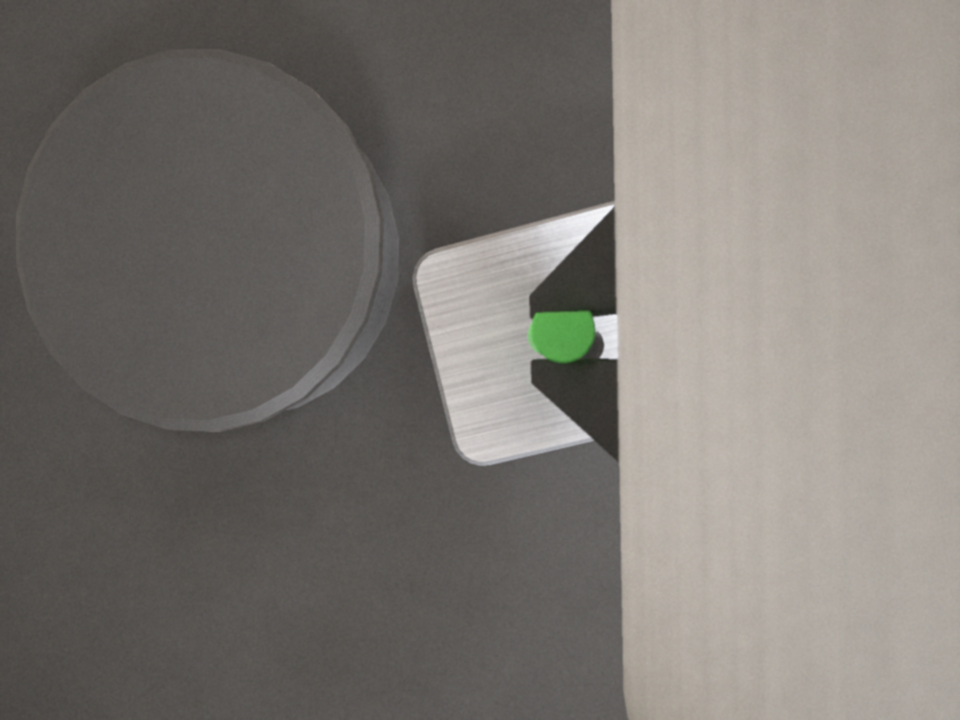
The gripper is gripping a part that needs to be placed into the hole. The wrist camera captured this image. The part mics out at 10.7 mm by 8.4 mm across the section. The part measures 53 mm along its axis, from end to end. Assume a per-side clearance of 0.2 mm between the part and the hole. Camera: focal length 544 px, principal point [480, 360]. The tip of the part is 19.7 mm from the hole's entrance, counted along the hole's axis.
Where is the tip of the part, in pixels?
[547, 335]

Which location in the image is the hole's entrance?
[585, 345]

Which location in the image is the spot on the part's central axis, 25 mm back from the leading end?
[553, 333]

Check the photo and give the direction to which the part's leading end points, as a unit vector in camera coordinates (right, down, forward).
[0.08, -0.03, 1.00]

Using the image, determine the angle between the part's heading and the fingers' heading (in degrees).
24°

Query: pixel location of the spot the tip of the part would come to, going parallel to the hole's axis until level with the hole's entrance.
[544, 336]

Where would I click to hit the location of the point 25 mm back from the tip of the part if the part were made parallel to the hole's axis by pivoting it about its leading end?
[553, 333]

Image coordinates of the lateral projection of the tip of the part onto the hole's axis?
[594, 345]

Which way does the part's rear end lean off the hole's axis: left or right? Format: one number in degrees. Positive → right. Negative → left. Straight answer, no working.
0

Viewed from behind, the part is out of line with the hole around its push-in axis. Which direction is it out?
Clockwise

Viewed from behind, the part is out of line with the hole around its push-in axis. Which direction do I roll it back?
Counterclockwise

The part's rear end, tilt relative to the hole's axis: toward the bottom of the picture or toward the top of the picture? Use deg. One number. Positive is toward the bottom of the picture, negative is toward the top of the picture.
0

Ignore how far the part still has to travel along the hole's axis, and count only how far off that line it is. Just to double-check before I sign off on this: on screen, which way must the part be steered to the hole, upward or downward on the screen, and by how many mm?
Downward, 2.7 mm

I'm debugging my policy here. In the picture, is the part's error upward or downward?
Upward
